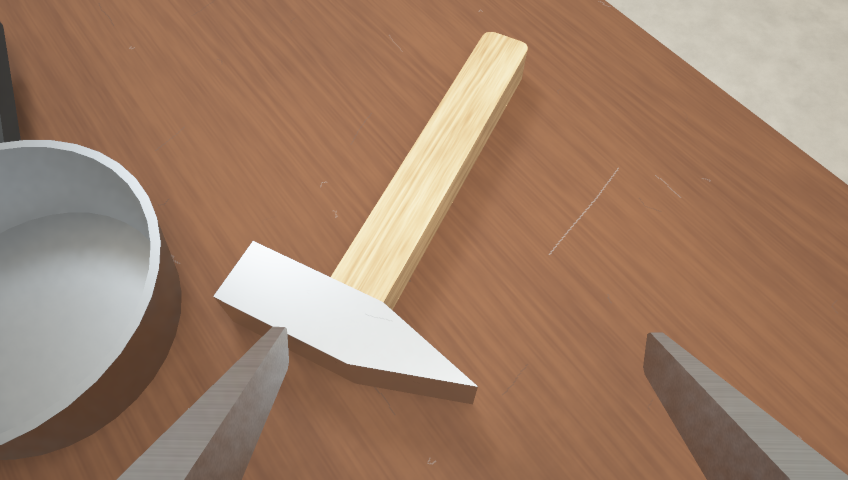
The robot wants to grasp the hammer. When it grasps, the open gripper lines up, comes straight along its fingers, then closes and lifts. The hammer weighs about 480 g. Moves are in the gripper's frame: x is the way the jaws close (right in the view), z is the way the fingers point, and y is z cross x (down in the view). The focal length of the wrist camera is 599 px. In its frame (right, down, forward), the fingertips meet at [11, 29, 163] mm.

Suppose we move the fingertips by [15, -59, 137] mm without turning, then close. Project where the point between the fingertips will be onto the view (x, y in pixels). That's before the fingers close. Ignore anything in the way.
[485, 97]

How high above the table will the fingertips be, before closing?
21 mm

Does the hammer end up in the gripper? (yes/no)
no
